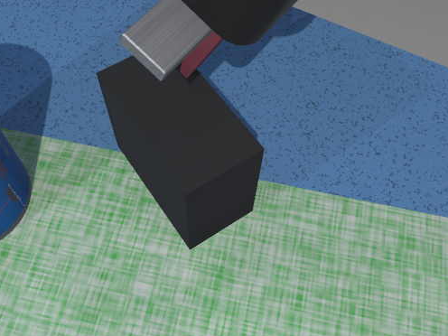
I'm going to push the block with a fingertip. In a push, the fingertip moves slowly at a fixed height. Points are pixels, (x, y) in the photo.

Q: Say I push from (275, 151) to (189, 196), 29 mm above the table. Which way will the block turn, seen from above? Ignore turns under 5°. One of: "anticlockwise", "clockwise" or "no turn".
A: clockwise
